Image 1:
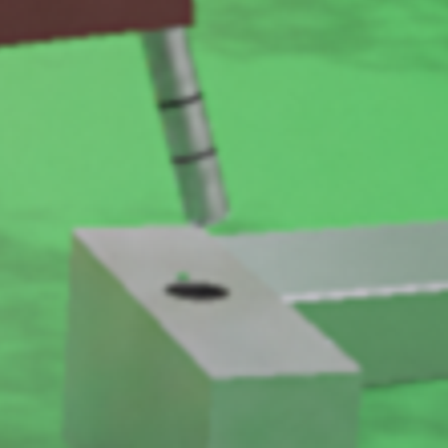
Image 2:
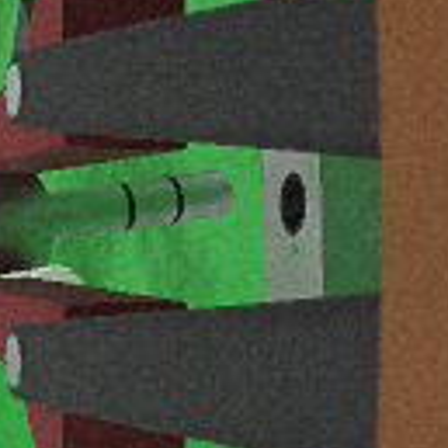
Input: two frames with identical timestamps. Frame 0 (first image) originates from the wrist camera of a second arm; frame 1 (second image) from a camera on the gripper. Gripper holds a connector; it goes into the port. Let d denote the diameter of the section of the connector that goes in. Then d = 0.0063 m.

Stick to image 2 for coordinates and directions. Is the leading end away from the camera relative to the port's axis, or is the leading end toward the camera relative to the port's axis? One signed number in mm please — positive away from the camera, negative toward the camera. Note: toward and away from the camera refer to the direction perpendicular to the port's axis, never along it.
1
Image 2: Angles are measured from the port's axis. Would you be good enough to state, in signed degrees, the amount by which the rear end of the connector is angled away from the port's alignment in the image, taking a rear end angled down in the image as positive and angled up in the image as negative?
+7°
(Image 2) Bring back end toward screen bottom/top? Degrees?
Toward screen top, 7°
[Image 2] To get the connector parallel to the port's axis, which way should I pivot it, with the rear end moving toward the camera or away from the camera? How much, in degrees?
Away, 16°
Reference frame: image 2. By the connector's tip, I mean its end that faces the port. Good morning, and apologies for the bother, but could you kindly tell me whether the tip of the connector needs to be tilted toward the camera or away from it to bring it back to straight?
Toward
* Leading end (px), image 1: (209, 222)
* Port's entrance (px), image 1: (197, 291)
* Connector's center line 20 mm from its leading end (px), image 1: (173, 76)
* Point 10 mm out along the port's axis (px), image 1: (201, 219)
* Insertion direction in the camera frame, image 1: [-0.06, 0.95, 0.30]
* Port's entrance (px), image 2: (292, 203)
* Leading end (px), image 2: (224, 191)
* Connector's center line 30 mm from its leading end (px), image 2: (30, 219)
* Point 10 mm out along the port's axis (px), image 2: (226, 203)
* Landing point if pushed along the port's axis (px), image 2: (290, 192)
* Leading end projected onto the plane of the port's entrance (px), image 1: (205, 294)
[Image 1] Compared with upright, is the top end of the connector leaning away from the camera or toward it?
away
